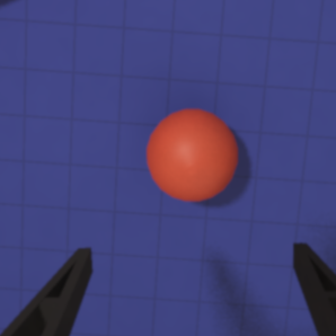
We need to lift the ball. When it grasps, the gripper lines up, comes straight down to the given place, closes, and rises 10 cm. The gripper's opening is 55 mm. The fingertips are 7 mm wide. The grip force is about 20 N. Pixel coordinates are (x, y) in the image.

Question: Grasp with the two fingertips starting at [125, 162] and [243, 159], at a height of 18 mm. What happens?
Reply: It's held firmly, and lifts cleanly.
